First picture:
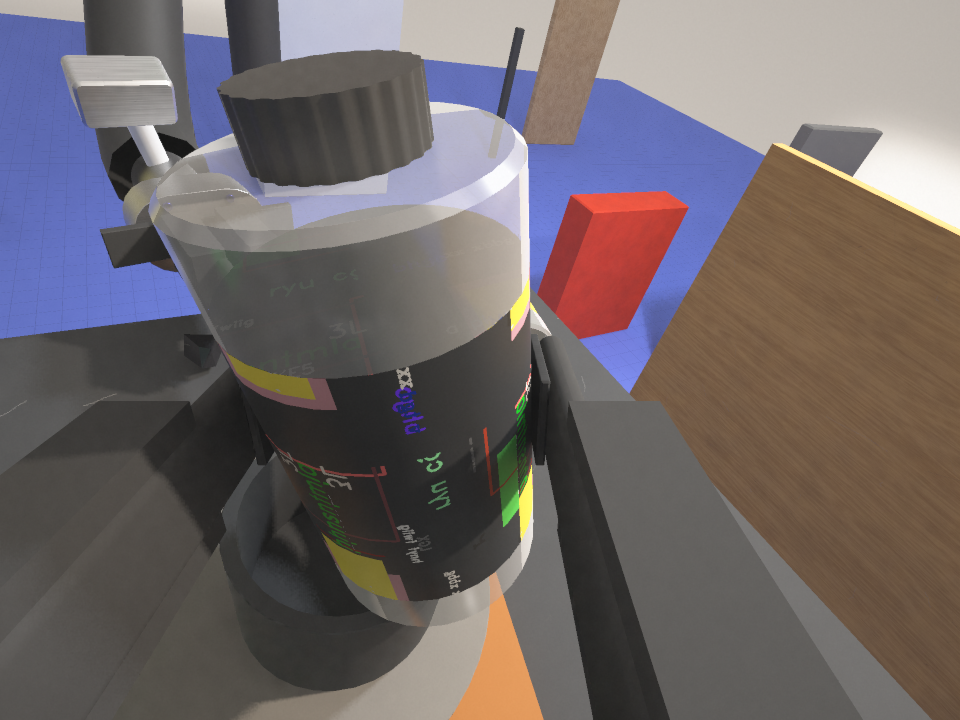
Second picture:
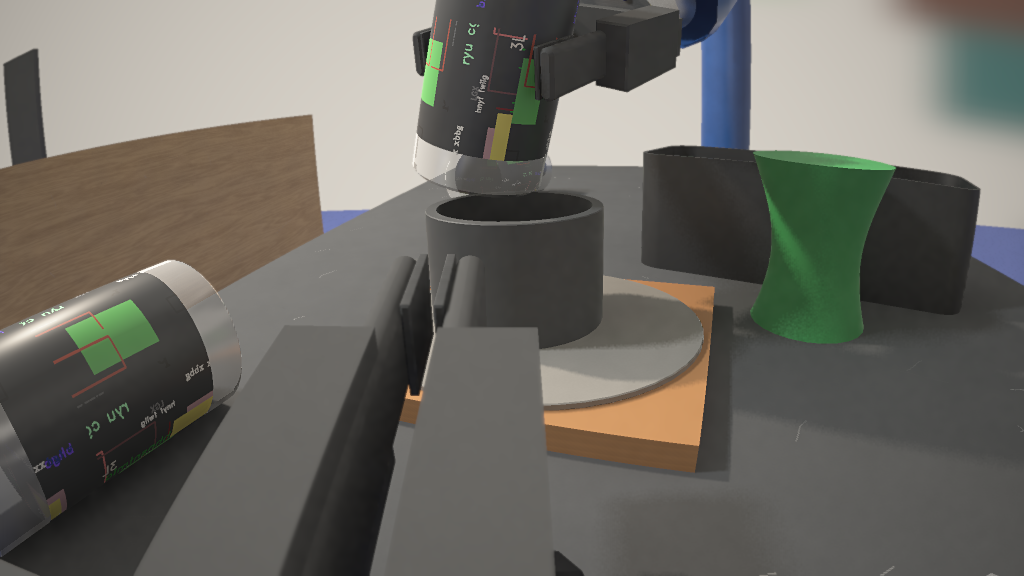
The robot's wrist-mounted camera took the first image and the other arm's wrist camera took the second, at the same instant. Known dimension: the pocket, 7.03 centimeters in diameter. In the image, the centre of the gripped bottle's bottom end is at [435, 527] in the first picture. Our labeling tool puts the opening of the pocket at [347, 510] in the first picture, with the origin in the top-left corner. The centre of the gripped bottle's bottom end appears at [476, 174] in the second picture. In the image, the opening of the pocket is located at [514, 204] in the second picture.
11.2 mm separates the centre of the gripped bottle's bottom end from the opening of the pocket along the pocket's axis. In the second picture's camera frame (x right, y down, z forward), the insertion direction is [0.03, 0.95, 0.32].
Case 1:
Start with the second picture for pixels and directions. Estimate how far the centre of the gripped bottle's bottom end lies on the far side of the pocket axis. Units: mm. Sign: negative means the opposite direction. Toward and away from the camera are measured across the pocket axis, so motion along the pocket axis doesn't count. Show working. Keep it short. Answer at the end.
The second picture: leading end at [476, 174], pocket at [514, 204]
The first picture: leading end at [435, 527], pocket at [347, 510]
Let g be the gap along the axis, d the offset away from the second picture's camera, and s the offset to the right in the second picture
s ≈ -17.1 mm
In the second picture it looks 15.7 mm out along the axis: 0.98 g + 0.18 d + 0.01 s = 15.7
In the first picture it looks -5.3 mm out along the axis: 0.52 g - 0.72 d - 0.46 s = -5.3
Solving: g = 11.3 mm, d = 26.5 mm
Answer: 26.5
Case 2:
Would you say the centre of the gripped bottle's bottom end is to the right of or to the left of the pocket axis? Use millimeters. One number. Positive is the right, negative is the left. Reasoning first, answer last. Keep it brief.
Leading end at [476, 174], pocket at [514, 204]
Gap along the axis ≈ 11.2 mm
Pushed straight in, it lands at [477, 196]
Its miss has a component of 36.2 px to the left
Scale that way ≈ 2.12 px/mm
Offset = 36.2 / 2.12 = 17.1 mm
Answer: -17.1
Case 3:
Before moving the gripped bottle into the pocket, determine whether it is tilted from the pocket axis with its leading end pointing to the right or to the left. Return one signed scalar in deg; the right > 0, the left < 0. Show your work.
Leading end at [476, 174]
50 mm back along its center line: [493, 74]
If it were straight, that would be at [472, 72]
The difference has a component of 21.9 px to the right
At about 2.13 px/mm, that's 21.9 / 2.13 = 10.3 mm
Its upper end leans asin(10.3 / 50) = 12° that way, so its leading end points to the left
Answer: -12
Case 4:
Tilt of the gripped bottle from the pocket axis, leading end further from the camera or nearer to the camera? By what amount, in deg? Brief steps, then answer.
If it were straight, the gripped bottle would be seen about 83° from end-on
It's seen about 72° from end-on
Its upper end leans 83 - 72 = 11° nearer to the camera, so its leading end points further from the camera
Answer: 11° further
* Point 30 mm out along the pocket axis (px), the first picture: [350, 458]
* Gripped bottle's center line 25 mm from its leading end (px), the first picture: [424, 481]
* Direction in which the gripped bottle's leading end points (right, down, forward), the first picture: [0.08, 0.75, 0.65]
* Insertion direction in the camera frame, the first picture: [-0.20, 0.73, 0.65]
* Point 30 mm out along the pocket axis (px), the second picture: [512, 138]
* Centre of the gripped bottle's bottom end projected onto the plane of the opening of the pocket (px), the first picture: [430, 544]
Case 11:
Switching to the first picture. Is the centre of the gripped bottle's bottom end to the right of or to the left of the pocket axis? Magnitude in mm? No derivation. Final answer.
30.1 mm right
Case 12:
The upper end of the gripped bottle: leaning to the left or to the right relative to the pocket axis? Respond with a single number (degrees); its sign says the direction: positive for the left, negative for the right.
16
